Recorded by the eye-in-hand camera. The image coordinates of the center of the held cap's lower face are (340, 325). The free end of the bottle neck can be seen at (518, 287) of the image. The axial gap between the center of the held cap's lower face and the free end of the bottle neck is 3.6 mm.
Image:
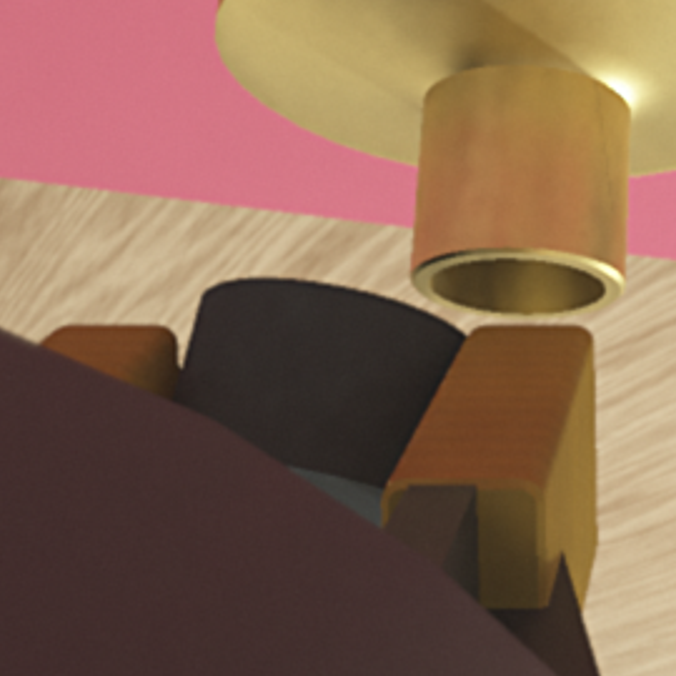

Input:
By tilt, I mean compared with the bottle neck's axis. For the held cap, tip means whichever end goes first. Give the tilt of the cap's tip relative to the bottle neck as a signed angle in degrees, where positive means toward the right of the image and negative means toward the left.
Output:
+8°
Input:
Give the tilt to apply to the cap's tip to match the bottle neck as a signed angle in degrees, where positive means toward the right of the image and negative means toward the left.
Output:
-8°
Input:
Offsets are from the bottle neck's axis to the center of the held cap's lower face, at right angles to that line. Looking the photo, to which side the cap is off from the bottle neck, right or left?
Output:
Left
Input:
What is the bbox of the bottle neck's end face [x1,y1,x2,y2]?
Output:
[409, 251, 624, 320]
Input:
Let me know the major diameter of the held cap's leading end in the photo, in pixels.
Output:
281
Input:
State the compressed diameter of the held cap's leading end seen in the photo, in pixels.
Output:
76
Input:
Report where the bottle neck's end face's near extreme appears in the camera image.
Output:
(525, 252)
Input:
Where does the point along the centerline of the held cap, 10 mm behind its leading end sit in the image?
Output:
(312, 444)
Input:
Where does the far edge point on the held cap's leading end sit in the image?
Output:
(343, 361)
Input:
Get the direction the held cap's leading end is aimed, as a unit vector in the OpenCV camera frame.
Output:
[0.14, -0.91, 0.40]
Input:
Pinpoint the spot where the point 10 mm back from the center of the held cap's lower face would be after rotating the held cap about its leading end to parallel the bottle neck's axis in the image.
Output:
(329, 446)
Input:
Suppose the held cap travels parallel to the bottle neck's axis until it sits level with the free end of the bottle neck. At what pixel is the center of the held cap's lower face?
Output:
(344, 283)
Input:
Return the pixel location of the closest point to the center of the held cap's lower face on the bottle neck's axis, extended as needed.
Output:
(515, 329)
